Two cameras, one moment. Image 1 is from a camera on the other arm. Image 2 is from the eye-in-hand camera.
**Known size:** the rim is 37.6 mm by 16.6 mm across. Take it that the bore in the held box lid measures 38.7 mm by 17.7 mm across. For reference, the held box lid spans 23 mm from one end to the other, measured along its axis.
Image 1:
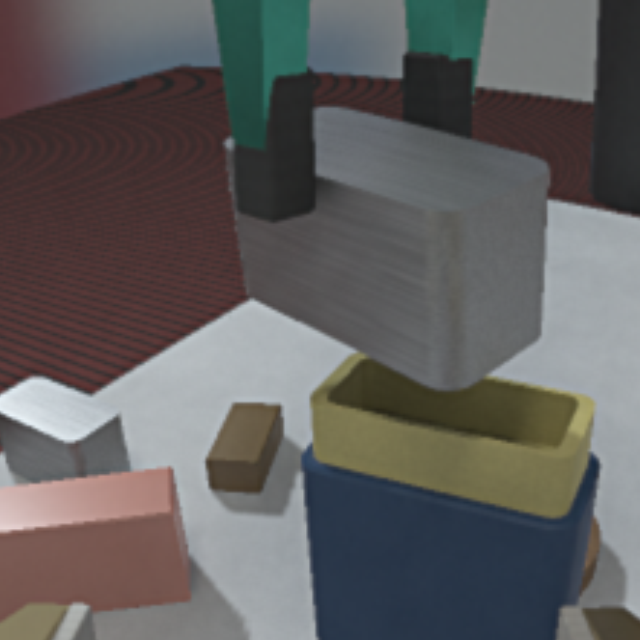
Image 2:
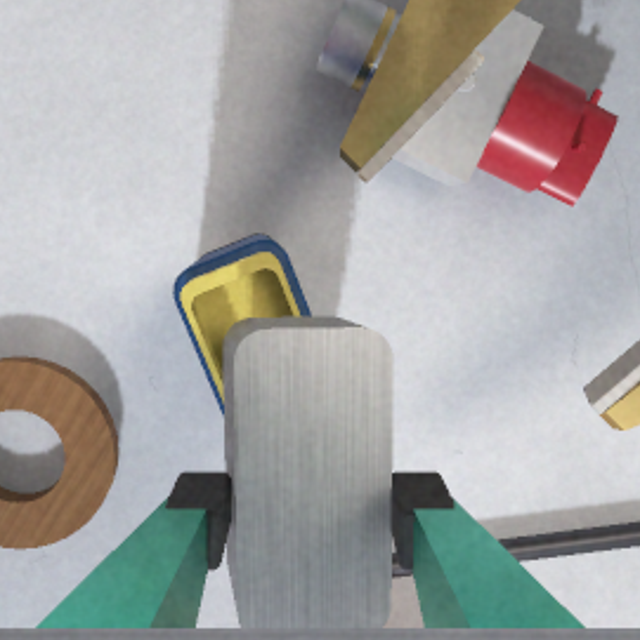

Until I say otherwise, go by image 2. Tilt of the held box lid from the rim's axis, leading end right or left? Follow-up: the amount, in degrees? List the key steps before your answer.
Leading end at (292, 453)
20 mm back along its center line: (311, 484)
If it were straight, that would be at (298, 489)
The difference has a component of 12.8 px right
At about 7.66 px/mm, that's 12.8 / 7.66 = 1.7 mm
Its back end leans asin(1.7 / 20) = 5° that way, so its leading end points left
Final answer: left, 5 deg
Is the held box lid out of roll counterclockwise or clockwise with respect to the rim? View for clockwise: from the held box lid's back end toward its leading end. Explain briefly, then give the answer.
Across its leading end, its midline runs from (224, 456) to (358, 451)
Matched to the rim, that would run from (229, 480) to (353, 428)
So it's rolled about 21° clockwise
Final answer: clockwise
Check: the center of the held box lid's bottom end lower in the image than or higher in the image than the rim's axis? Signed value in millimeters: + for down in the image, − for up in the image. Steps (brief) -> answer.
Leading end at (292, 453), rim at (269, 378)
Gap along the axis ≈ 11.5 mm
Pushed straight on, it lands at (289, 437)
Its miss has a component of 59.3 px down in the image
Scale that way ≈ 6.09 px/mm
Offset = 59.3 / 6.09 = 9.7 mm
Final answer: 9.7
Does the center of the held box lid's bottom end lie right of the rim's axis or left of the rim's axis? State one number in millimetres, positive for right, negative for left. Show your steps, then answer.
Leading end at (292, 453), rim at (269, 378)
Gap along the axis ≈ 11.5 mm
Pushed straight on, it lands at (289, 437)
Its miss has a component of 19.2 px right
Scale that way ≈ 6.22 px/mm
Offset = 19.2 / 6.22 = 3.1 mm
Final answer: 3.1
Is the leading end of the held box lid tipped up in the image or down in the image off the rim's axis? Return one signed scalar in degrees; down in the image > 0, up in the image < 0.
2
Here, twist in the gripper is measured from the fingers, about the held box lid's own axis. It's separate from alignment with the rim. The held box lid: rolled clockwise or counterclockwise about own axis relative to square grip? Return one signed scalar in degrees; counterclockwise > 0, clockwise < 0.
0
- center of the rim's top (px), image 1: (453, 399)
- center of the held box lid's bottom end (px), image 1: (385, 309)
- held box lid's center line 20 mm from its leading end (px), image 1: (377, 170)
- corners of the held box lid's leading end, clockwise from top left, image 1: (234, 291), (337, 242), (554, 331), (451, 401)
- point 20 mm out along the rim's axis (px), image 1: (456, 263)
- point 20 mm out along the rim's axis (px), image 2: (272, 400)
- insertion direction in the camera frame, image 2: [-0.05, -0.20, 0.98]
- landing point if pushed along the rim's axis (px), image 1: (386, 383)
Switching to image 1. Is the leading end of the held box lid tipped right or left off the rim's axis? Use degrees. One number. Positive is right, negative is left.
2
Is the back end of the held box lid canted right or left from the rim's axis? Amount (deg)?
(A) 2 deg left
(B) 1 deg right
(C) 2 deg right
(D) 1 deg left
A
